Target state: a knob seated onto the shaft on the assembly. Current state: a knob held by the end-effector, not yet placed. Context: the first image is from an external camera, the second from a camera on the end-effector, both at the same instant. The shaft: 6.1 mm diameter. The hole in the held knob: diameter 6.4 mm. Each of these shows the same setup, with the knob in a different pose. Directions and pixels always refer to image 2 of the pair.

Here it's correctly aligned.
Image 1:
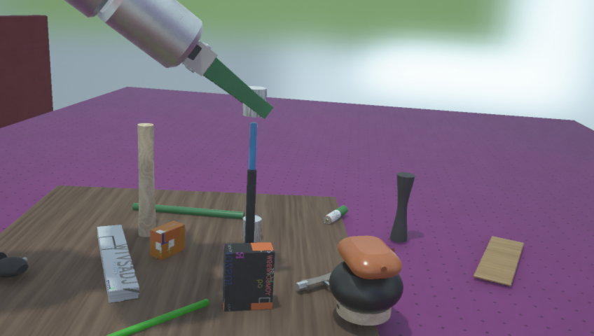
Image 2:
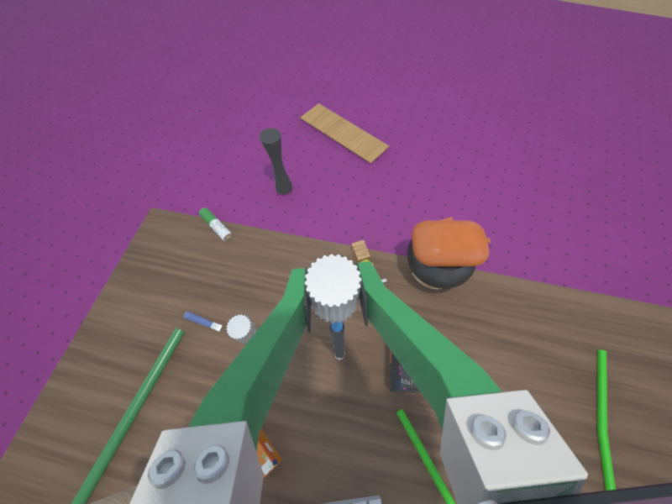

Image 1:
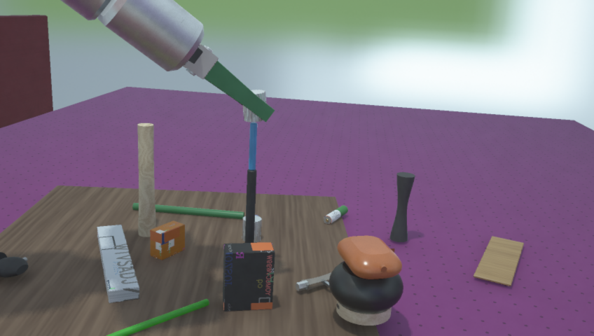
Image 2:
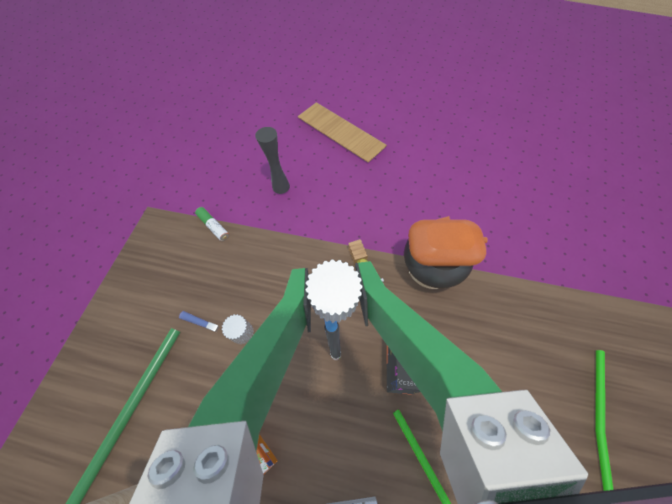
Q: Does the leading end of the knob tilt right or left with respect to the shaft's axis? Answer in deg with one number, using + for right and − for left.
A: -0.2
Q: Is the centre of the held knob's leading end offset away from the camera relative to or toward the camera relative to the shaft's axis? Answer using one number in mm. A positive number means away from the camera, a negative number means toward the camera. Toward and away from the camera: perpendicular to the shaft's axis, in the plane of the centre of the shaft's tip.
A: 0.7
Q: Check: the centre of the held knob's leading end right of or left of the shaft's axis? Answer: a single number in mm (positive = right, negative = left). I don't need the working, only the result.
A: 3.0
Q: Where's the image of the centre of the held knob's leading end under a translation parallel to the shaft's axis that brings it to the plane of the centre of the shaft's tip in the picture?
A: (334, 301)

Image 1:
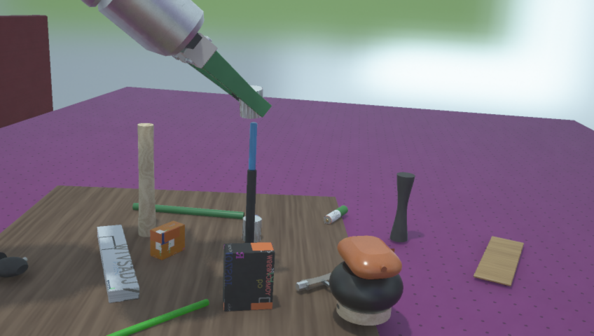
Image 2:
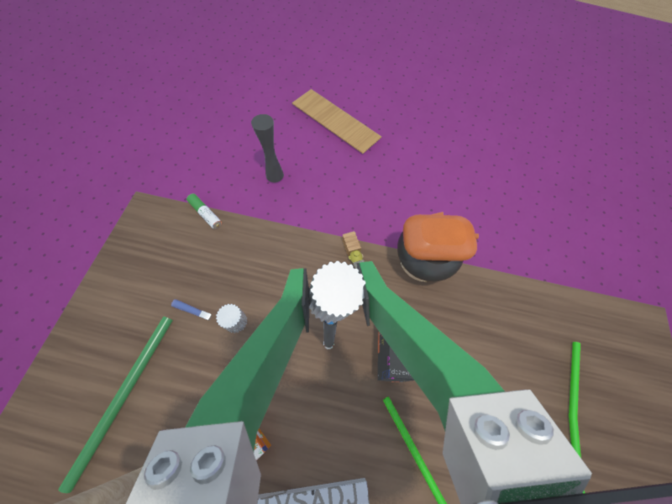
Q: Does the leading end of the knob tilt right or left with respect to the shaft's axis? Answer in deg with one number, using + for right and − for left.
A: -7.4
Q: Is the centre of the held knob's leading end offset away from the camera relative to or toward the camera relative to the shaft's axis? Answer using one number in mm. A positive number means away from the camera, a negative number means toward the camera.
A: -1.7
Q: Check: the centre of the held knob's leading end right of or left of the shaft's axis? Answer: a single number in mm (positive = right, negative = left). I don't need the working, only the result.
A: -0.7
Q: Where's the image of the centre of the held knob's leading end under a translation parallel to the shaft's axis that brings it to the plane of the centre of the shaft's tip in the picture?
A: (329, 303)

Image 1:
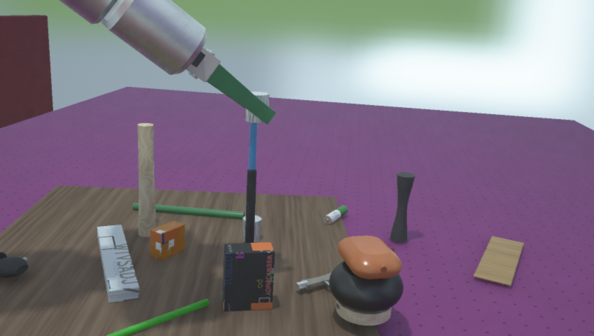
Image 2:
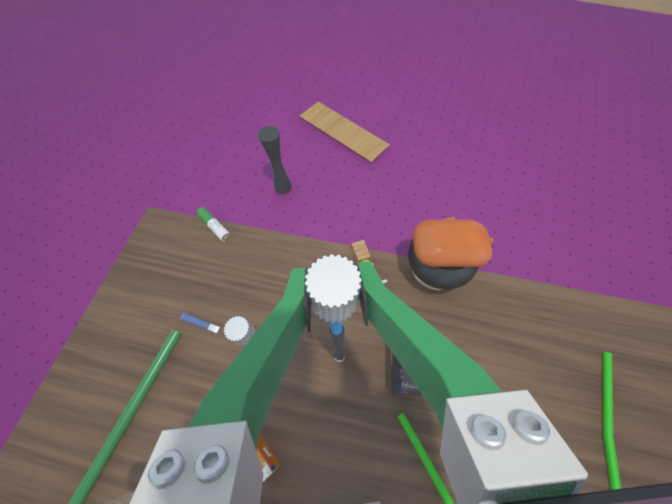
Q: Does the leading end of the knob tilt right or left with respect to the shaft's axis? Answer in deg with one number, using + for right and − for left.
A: -0.2
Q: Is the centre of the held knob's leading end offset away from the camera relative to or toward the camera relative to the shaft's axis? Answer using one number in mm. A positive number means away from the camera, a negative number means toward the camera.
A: 2.4
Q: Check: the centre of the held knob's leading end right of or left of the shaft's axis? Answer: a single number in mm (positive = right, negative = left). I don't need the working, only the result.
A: 0.3
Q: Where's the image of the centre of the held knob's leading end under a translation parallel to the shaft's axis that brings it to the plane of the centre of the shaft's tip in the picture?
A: (334, 301)

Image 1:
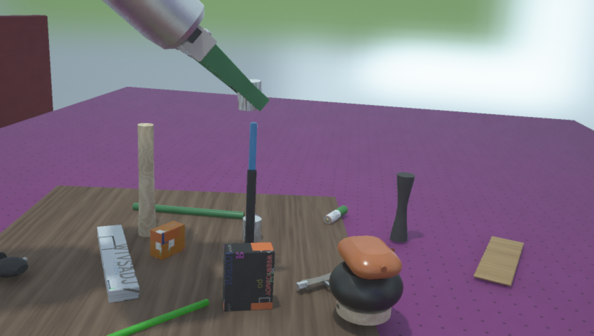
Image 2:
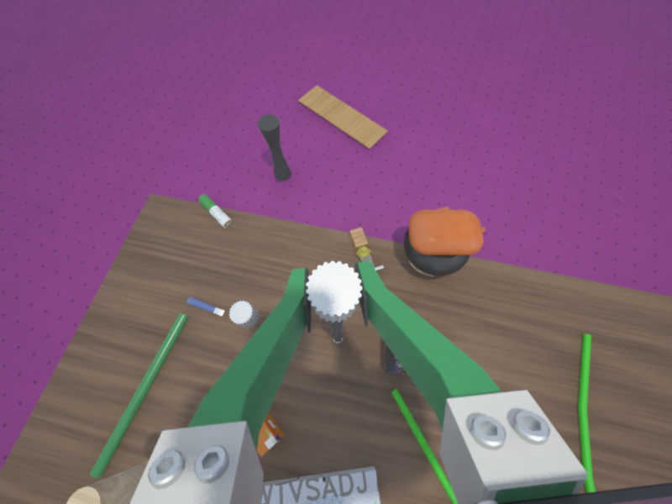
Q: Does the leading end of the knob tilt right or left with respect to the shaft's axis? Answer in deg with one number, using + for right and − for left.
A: -0.6
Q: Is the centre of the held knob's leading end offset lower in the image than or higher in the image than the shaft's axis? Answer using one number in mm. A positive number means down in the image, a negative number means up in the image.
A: 3.4
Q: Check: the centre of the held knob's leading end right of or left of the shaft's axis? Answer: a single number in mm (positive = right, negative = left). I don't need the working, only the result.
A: 0.5
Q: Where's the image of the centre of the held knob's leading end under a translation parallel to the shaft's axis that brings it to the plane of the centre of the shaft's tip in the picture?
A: (335, 305)
